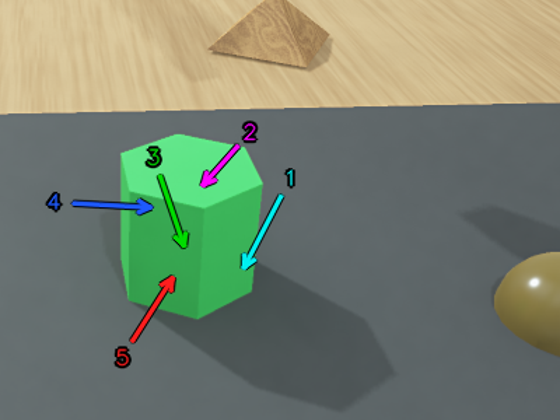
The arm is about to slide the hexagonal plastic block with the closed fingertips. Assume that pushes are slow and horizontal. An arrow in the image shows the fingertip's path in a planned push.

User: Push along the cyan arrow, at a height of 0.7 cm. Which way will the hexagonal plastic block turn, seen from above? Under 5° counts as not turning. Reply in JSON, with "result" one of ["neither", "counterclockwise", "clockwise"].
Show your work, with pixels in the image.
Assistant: The push goes from (281, 196) to (244, 267).
In the image, it goes mostly down.
The center of mass is at (187, 223). Projected to the push's height, it's at (185, 259).
The push's line passes right of the center of mass.
Pushing down, right of the center of mass, turns it clockwise.
Answer: {"result": "clockwise"}
